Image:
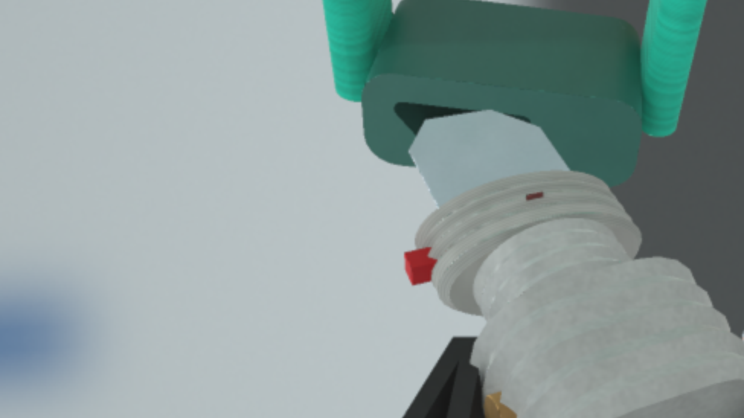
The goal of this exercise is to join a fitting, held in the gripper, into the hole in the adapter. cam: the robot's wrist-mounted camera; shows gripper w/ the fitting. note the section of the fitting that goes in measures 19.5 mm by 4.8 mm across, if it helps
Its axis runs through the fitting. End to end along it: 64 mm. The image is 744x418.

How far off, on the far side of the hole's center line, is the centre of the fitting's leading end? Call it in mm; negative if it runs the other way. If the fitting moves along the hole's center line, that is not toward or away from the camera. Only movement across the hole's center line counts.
-7.0
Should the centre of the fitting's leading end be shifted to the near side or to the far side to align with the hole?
Far side
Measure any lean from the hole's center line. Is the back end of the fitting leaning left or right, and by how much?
Right, 26°
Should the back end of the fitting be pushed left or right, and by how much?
Left, 26°
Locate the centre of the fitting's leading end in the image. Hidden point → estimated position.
(458, 121)
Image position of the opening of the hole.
(462, 127)
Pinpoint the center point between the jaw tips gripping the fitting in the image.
(622, 358)
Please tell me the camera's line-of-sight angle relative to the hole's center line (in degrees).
36°
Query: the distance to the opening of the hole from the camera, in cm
14.7 cm
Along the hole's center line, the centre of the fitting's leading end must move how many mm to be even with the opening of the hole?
8.6 mm
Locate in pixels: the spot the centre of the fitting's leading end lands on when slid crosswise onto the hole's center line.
(455, 159)
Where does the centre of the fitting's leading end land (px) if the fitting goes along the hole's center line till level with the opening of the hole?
(466, 90)
